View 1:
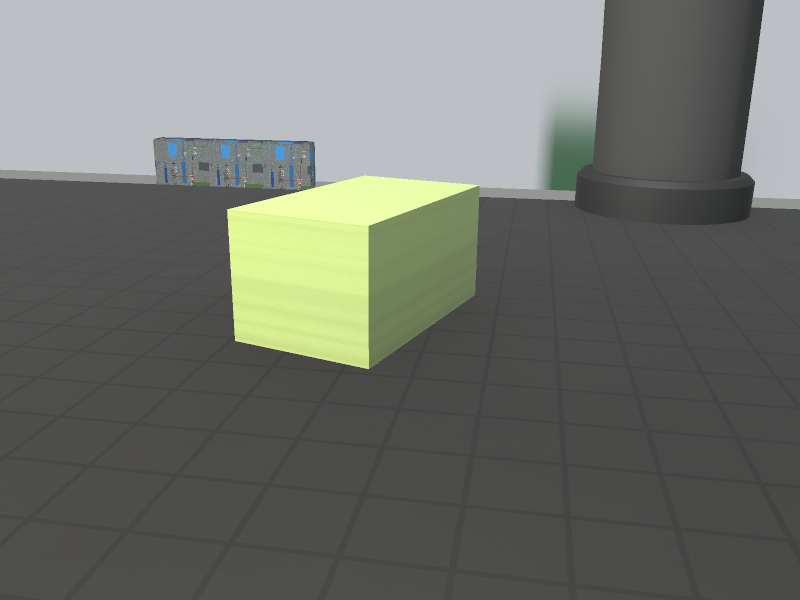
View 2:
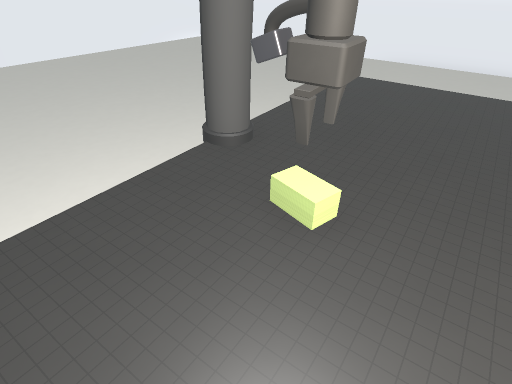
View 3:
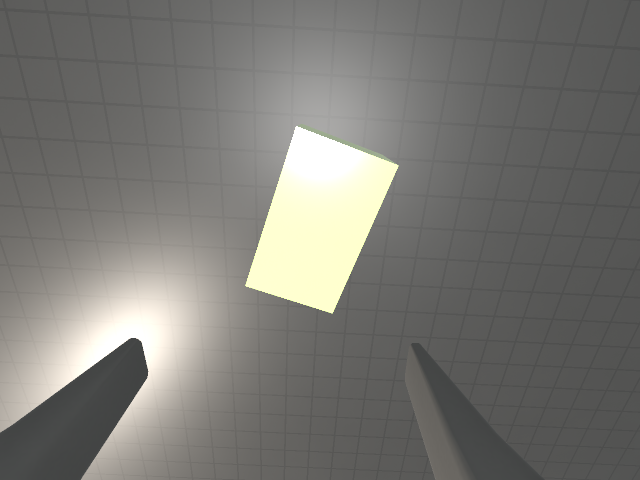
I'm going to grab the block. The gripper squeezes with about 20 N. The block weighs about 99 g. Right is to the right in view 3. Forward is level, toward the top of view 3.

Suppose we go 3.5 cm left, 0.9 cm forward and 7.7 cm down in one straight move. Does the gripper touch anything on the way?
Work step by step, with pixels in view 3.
Path of the gripper's tip: [275, 359] to [219, 221]
Height above the table: 10.3 cm to 2.5 cm
After 7.4 cm, a finger hits the block at [297, 224].
Answer: Yes.
